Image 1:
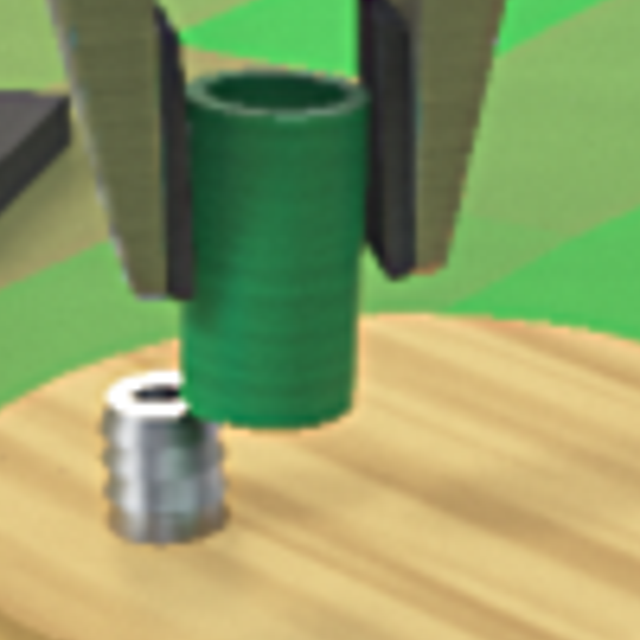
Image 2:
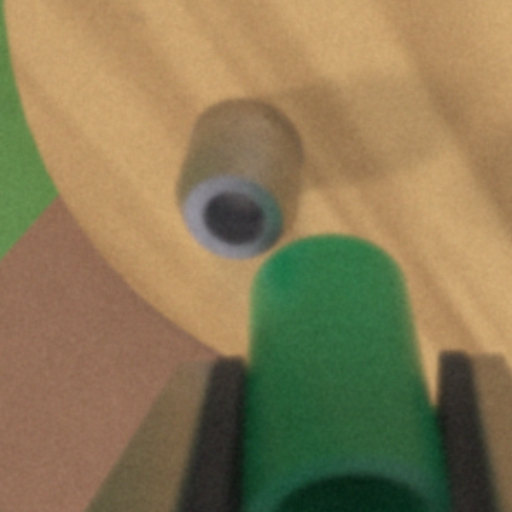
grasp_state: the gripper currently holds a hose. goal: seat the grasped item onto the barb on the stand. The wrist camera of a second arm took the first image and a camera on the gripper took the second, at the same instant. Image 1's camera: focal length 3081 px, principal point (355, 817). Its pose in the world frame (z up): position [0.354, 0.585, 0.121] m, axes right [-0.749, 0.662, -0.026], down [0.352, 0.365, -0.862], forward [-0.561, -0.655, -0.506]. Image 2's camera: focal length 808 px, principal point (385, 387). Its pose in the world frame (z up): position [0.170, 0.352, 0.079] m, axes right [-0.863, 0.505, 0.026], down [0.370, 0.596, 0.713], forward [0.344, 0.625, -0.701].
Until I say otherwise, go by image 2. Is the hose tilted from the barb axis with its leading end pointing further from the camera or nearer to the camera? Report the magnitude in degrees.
further, 2.5 degrees
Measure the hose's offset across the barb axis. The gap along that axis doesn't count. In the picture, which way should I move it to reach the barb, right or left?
left
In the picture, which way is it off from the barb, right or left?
right
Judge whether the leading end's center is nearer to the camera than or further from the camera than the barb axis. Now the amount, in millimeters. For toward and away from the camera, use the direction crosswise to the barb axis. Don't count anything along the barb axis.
further, 6.5 mm
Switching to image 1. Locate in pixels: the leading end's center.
(267, 401)
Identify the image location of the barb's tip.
(160, 394)
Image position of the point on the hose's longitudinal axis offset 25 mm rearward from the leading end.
(276, 113)
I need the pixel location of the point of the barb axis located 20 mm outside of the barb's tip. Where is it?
(146, 174)
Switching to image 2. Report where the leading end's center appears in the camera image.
(329, 299)
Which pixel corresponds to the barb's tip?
(234, 219)
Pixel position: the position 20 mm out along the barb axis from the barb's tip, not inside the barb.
(205, 375)
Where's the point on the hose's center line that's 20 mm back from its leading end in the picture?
(343, 455)
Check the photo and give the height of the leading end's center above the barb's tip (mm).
1.7 mm
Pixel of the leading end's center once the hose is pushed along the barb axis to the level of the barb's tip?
(330, 288)
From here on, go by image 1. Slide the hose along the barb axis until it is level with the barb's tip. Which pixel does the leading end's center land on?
(268, 419)
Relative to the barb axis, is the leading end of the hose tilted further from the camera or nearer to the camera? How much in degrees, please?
nearer, 2.3 degrees
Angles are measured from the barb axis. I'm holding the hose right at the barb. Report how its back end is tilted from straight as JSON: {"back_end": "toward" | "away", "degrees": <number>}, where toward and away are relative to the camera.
{"back_end": "away", "degrees": 2.3}
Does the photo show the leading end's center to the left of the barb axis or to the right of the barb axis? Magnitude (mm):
right, 9.3 mm
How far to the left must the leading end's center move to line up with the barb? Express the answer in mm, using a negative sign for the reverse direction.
9.3
